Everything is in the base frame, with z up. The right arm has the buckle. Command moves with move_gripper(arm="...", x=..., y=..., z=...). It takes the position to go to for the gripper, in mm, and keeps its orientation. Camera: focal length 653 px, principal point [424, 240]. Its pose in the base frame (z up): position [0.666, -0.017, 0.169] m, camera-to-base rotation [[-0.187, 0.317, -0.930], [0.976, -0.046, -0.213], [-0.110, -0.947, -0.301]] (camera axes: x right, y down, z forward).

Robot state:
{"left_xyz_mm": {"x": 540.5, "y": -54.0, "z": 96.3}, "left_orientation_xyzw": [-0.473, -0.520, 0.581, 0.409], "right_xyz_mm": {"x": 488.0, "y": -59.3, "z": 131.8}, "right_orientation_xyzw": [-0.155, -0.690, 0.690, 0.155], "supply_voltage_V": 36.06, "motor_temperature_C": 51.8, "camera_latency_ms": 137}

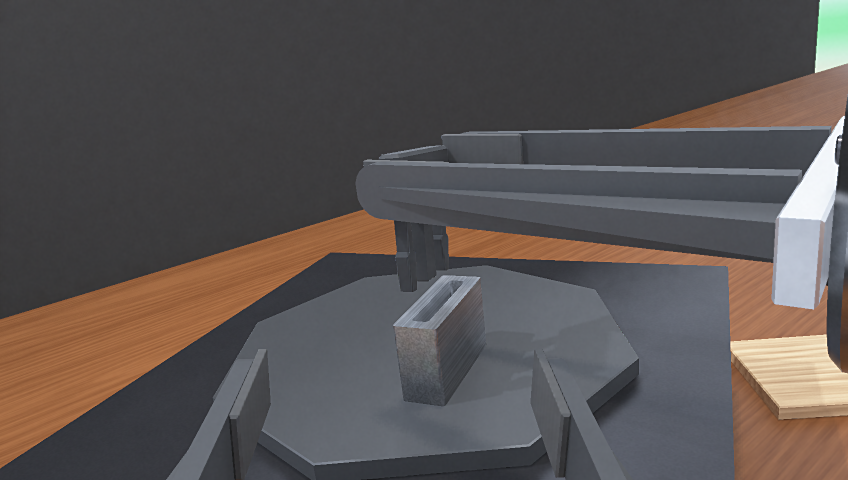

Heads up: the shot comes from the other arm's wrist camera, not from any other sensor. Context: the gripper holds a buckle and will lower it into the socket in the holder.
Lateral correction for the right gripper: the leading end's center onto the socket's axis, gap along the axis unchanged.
move_gripper(arm="right", x=480.3, y=-57.7, z=131.8)
